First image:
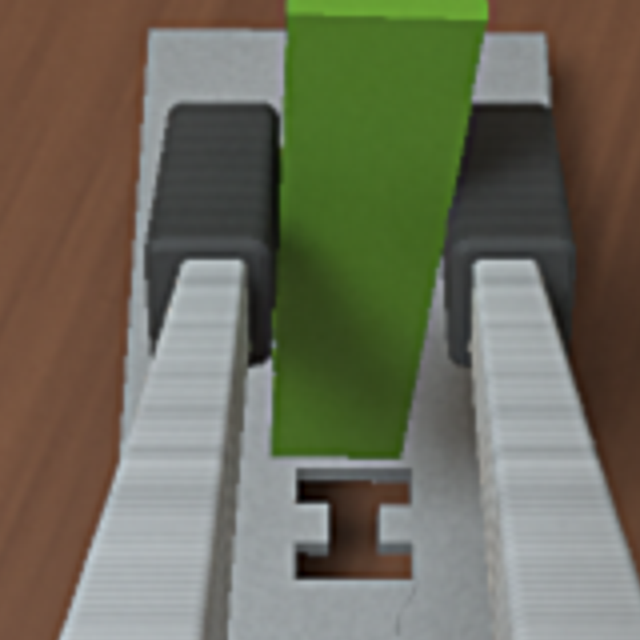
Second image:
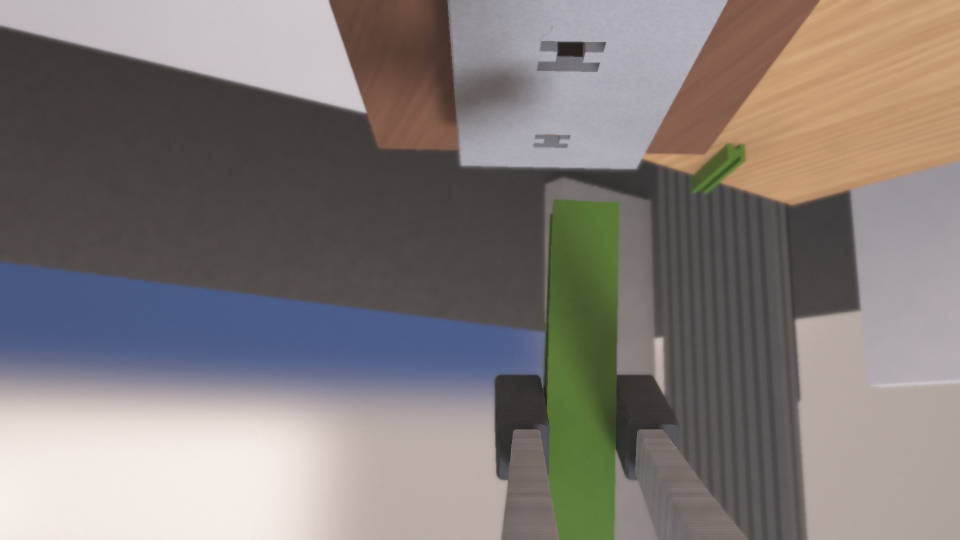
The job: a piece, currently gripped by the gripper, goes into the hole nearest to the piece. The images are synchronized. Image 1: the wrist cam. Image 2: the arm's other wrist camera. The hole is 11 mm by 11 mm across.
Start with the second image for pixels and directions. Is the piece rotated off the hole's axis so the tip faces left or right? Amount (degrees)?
2 deg right

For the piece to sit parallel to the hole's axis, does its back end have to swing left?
no

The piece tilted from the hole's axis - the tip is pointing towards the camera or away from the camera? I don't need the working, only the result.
away

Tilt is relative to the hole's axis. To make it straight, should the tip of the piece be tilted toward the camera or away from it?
The tip should be tilted 2° toward the camera.

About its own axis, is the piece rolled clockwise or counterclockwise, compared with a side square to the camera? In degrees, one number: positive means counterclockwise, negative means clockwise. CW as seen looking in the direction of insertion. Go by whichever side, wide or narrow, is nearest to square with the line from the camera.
-6
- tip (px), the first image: [336, 398]
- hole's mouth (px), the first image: [353, 523]
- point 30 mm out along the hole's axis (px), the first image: [360, 382]
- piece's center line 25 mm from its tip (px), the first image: [352, 252]
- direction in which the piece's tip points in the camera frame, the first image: [-0.06, 0.49, 0.87]
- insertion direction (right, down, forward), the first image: [-0.02, 0.52, 0.86]
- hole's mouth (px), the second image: [570, 57]
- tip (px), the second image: [582, 211]
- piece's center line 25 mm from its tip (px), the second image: [578, 360]
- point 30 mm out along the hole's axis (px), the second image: [571, 221]
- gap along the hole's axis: 28.3 mm
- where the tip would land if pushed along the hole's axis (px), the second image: [581, 55]
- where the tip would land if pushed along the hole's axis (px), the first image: [333, 529]
